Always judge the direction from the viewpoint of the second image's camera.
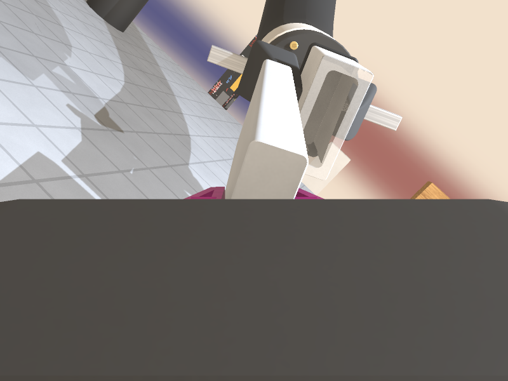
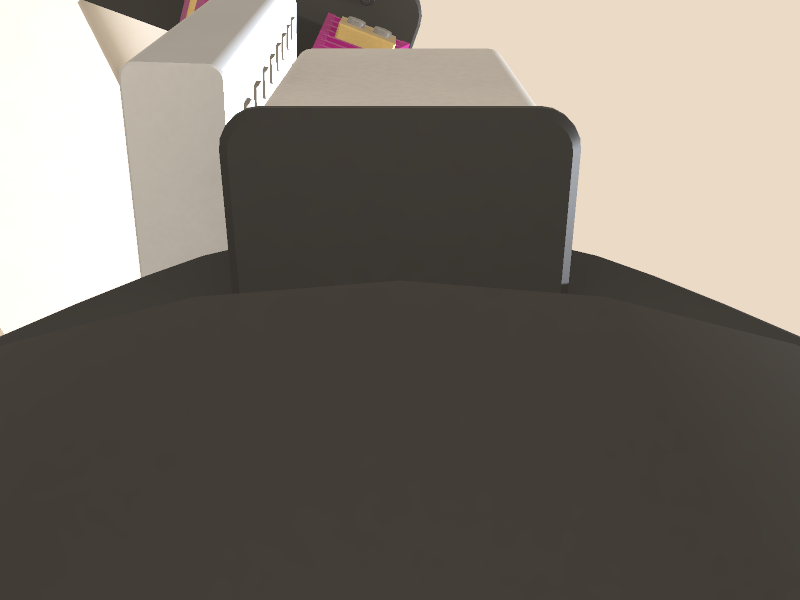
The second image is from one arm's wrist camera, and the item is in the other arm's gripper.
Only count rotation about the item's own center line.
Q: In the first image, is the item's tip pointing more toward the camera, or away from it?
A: Away

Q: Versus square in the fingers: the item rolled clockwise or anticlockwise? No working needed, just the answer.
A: Anticlockwise

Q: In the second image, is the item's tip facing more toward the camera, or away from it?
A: Toward
